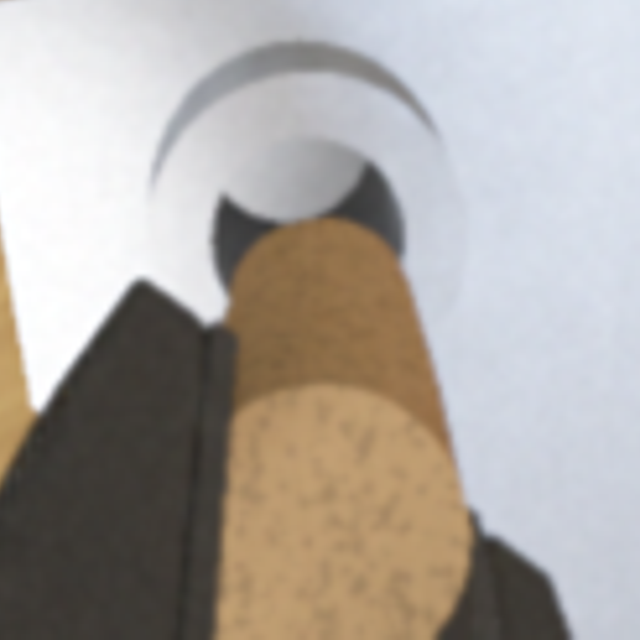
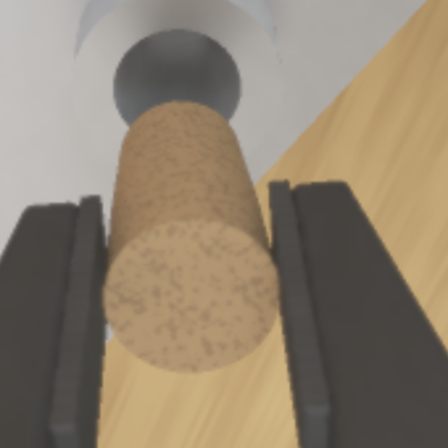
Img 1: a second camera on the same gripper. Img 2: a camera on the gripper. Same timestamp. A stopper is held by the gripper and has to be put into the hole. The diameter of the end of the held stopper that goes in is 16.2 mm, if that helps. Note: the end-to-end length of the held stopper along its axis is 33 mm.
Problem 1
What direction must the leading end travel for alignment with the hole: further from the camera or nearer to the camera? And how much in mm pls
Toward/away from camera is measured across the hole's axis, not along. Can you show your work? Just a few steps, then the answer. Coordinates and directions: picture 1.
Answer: Picture 1: leading end at (321, 314), hole at (307, 238)
Picture 2: leading end at (180, 157), hole at (177, 89)
Let g be the gap along the axis, d the offset away from picture 1's camera, and s the offset to the right in picture 1
s ≈ -0.1 mm
In picture 1 it looks 5.3 mm out along the axis: 0.29 g + 0.96 d = 5.3
In picture 2 it looks 8.0 mm out along the axis: 0.43 g - 0.57 d + 0.7 s = 8.0
Solving: g = 18.6 mm, d = -0.1 mm
So: 0.1 mm further
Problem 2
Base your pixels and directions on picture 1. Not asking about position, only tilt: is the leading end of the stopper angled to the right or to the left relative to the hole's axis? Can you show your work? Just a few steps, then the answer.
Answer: Leading end at (321, 314)
30 mm back along its center line: (322, 507)
If it were straight, that would be at (354, 487)
The difference has a component of 34.6 px to the left
At about 16.72 px/mm, that's 34.6 / 16.72 = 2.1 mm
Its tail end leans asin(2.1 / 30) = 4° that way, so its leading end points to the right
So: right
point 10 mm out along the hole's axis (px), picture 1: (315, 277)
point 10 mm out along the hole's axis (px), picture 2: (177, 124)
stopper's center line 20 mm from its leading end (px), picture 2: (186, 235)
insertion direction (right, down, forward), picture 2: [0.02, -0.54, 0.84]
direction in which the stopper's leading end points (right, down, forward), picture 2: [0.00, -0.48, 0.88]
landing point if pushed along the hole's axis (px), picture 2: (178, 89)
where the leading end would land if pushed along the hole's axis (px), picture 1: (306, 237)
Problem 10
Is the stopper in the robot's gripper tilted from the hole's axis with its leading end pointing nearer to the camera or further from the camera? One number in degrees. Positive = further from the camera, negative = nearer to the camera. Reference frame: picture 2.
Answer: +4
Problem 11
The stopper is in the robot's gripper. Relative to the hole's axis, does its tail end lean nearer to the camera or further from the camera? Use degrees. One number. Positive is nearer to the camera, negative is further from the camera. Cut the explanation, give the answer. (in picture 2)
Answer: +4
